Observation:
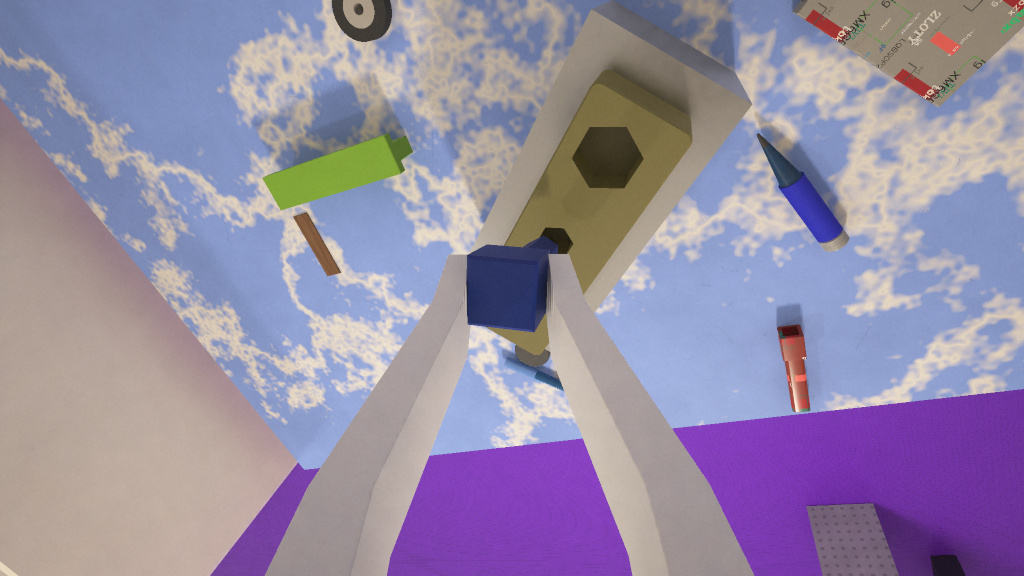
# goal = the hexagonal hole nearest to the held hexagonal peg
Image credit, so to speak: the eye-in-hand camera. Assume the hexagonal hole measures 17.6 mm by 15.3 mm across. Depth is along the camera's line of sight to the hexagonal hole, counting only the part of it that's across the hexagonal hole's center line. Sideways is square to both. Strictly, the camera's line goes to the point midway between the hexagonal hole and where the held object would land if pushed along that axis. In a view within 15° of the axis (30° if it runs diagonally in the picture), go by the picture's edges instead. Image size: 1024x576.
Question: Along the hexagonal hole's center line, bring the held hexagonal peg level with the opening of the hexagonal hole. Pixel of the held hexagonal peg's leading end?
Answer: (550, 237)
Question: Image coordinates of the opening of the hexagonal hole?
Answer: (555, 242)
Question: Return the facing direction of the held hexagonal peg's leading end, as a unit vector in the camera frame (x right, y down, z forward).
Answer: [0.22, -0.22, 0.95]
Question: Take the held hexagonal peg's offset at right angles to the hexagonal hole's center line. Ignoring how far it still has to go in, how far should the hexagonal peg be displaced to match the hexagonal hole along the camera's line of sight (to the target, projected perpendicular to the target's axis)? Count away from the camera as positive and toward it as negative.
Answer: +1 mm
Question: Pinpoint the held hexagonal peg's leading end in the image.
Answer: (542, 252)
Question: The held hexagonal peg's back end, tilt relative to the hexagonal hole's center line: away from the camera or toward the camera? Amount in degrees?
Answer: 18.0° toward
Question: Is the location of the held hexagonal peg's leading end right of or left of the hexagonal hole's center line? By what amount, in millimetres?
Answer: 3 mm left
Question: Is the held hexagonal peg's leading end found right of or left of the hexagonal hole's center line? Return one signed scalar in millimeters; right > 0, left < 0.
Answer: -3
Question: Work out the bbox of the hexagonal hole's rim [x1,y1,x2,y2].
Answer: [537, 227, 572, 257]
